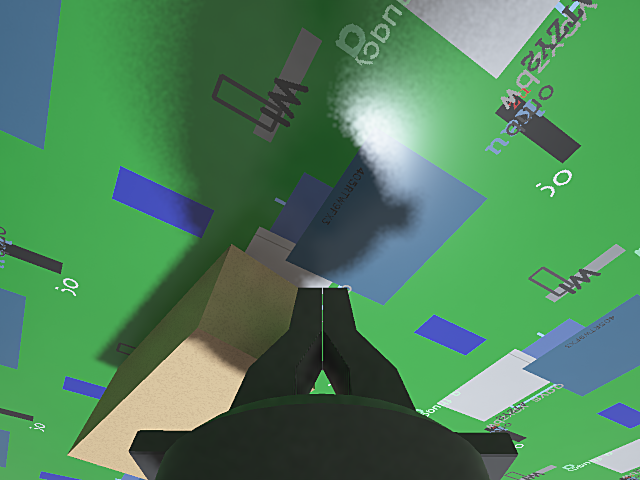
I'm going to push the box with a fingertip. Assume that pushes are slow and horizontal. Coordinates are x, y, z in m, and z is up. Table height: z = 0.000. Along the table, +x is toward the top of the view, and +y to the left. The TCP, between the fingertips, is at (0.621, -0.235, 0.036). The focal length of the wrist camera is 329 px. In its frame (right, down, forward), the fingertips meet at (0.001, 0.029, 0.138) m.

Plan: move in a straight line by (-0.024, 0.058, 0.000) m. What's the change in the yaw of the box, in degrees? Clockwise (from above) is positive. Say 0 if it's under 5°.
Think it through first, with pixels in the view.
The push goes from (322, 307) to (197, 343).
In the view, it goes mostly left.
The center of mass is at (194, 375). Projected to the push's height, it's at (189, 391).
The push's line passes above the center of mass.
Pushing left, above the center of mass, turns it counterclockwise.
Answer: -17

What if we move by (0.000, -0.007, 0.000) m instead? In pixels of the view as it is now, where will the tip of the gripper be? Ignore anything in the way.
(338, 307)

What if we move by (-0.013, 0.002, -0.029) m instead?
(319, 284)

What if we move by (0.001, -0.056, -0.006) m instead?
(452, 296)
